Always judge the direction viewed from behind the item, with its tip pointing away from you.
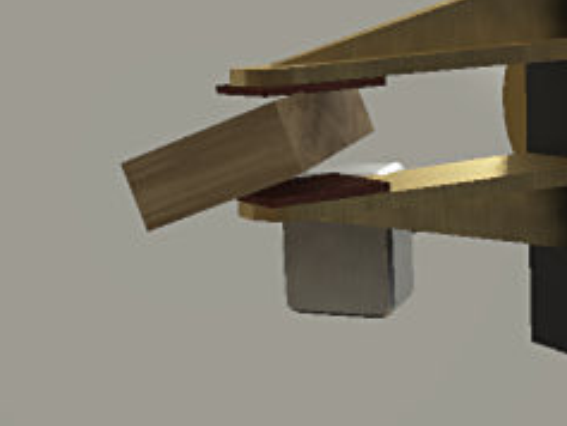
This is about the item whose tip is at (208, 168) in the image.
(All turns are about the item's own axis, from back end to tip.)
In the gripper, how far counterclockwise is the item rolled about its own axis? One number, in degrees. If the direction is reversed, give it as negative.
-19
